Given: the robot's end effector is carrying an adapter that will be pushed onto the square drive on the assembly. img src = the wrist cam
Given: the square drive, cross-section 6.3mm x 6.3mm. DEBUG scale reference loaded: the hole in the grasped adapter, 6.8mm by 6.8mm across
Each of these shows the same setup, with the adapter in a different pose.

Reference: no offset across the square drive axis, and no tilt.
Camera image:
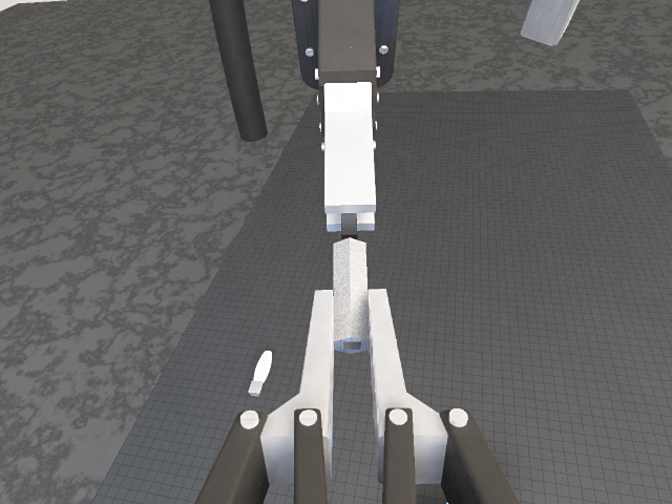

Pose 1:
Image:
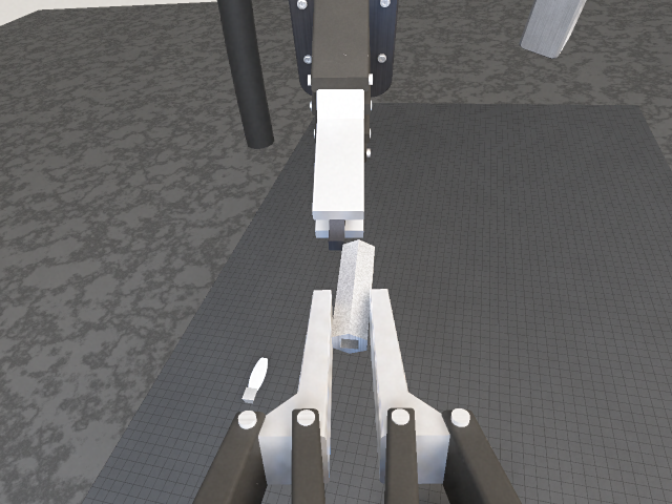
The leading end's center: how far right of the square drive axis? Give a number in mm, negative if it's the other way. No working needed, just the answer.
9
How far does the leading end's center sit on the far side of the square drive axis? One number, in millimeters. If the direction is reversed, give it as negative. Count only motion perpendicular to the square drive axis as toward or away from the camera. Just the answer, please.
2
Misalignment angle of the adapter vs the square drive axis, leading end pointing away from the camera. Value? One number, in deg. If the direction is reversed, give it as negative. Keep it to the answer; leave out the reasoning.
3
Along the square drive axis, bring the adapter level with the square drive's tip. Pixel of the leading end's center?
[358, 249]
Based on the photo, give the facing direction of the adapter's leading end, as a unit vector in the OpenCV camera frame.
[0.11, -0.78, 0.61]

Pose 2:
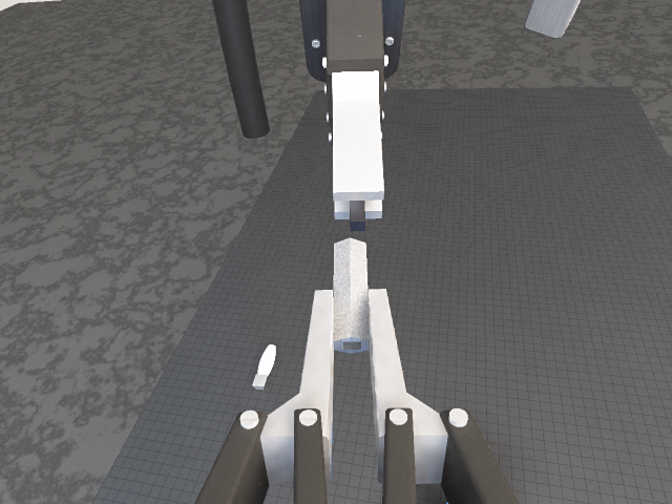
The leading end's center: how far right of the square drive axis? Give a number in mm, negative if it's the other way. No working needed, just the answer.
-3
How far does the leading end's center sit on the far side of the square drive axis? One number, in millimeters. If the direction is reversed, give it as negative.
2
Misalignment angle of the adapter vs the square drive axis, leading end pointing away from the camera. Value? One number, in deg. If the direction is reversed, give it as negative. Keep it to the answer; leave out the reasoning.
0
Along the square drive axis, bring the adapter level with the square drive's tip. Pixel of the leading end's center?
[349, 229]
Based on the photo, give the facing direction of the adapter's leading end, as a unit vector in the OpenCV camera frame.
[0.01, -0.82, 0.57]

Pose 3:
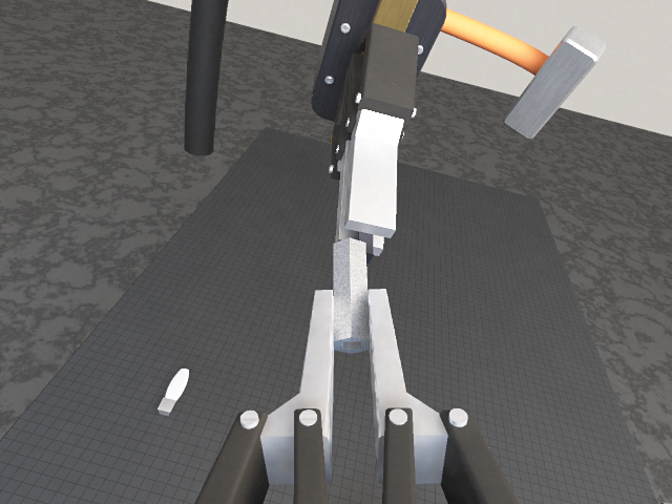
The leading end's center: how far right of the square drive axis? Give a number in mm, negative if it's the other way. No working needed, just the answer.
-6
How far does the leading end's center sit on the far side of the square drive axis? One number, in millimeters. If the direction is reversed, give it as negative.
-7
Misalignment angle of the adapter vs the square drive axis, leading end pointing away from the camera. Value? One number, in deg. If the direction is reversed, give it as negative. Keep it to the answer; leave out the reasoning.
-6
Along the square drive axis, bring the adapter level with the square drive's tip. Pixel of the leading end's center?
[349, 246]
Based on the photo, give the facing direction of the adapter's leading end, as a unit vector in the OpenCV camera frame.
[0.00, -0.83, 0.56]
